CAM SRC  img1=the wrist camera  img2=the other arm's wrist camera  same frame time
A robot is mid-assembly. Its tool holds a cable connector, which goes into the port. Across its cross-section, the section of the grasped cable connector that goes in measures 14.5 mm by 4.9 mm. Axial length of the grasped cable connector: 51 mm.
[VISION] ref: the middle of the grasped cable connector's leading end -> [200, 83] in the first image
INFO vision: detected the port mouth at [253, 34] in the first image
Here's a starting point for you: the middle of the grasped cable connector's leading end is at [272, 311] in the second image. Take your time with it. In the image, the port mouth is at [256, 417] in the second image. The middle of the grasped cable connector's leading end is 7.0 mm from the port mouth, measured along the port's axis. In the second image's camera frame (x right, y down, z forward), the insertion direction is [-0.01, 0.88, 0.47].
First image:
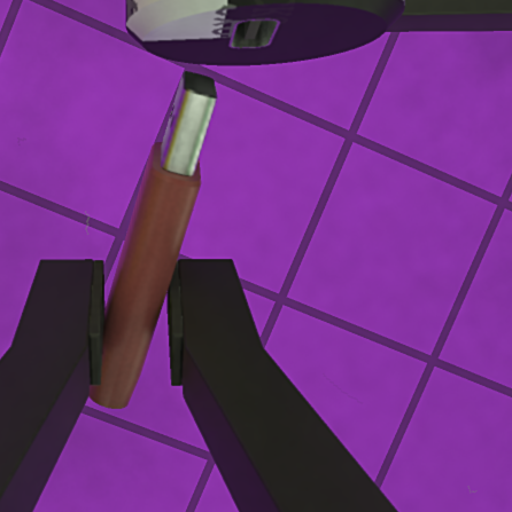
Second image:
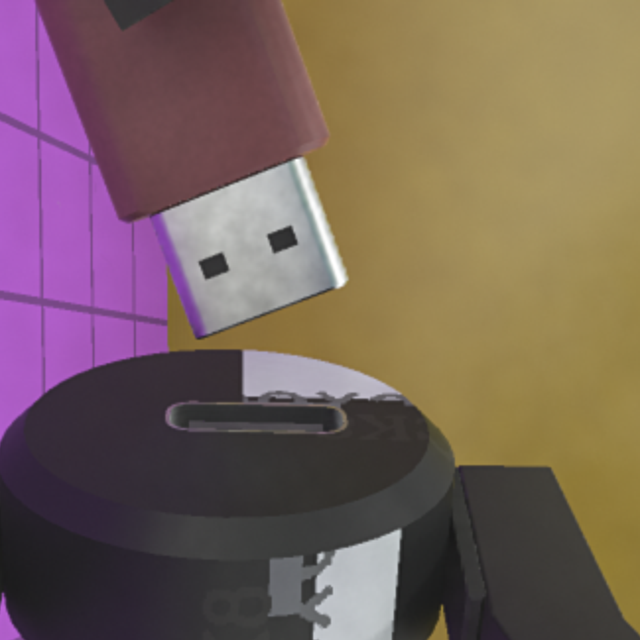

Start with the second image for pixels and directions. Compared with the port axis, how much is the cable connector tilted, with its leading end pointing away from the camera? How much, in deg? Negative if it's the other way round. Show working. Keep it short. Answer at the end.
If it were straight, the cable connector would be seen about 70° from end-on
It's seen about 88° from end-on
Its back end leans 88 - 70 = 18° further from the camera, so its leading end points nearer to the camera
=> -18

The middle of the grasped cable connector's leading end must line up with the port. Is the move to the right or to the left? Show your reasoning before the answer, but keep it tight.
Leading end at [272, 311], port at [256, 417]
Gap along the axis ≈ 7.0 mm
Pushed straight in, it lands at [270, 383]
Its miss has a component of 12.7 px to the right
Scale that way ≈ 11.24 px/mm
Offset = 12.7 / 11.24 = 1.1 mm
=> Left

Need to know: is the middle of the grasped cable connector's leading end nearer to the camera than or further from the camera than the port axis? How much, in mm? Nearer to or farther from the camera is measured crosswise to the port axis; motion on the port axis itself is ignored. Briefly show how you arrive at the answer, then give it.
The second image: leading end at [272, 311], port at [256, 417]
The first image: leading end at [200, 83], port at [253, 34]
Let g be the gap along the axis, d the offset away from the second image's camera, and s the offset to the right in the second image
s ≈ 1.1 mm
In the second image it looks 9.5 mm out along the axis: 0.91 g + 0.41 d = 9.5
In the first image it looks -7.6 mm across the axis (right is positive): -0.99 d + 0.12 s = -7.6
Solving: g = 6.9 mm, d = 7.8 mm
=> Further, 7.8 mm

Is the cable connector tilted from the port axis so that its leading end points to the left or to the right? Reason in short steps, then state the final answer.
Leading end at [272, 311]
20 mm back along its center line: [192, 96]
If it were straight, that would be at [281, 84]
The difference has a component of 89.9 px to the left
At about 11.73 px/mm, that's 89.9 / 11.73 = 7.7 mm
Its back end leans asin(7.7 / 20) = 23° that way, so its leading end points to the right
=> Right

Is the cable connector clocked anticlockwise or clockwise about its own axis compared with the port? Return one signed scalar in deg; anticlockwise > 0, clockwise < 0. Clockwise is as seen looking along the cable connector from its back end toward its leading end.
-2

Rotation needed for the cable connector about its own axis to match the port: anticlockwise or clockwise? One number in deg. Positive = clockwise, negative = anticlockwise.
-2

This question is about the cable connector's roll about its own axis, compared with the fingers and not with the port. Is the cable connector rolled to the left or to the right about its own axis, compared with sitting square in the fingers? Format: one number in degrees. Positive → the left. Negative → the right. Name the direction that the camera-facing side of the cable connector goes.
-2
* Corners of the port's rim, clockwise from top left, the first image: [238, 20], [279, 18], [266, 46], [230, 48]
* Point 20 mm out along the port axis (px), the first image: [255, 173]
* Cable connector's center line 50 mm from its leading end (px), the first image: [111, 376]
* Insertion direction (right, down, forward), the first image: [-0.02, -1.00, 0.00]
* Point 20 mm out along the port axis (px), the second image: [263, 192]
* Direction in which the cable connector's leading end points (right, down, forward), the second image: [0.36, 0.92, 0.14]
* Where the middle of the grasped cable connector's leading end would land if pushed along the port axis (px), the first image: [199, 34]

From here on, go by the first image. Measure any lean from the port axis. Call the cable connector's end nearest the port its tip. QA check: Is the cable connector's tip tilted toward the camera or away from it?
The tip is tilted 22° toward the camera.

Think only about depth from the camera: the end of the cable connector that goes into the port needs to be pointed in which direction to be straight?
Away from the camera
